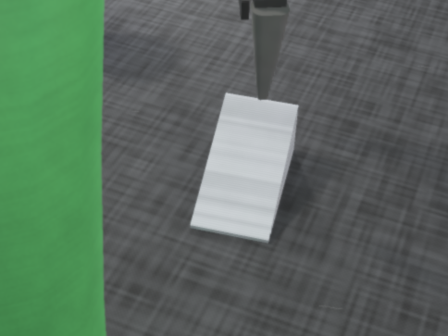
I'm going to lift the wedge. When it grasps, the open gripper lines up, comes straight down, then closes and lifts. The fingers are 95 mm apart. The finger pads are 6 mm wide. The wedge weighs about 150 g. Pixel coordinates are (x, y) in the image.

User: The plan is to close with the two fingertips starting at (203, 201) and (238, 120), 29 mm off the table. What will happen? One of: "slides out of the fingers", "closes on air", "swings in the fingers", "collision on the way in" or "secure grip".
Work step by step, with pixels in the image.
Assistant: Way in: a finger hits the wedge at (239, 99).
Answer: collision on the way in
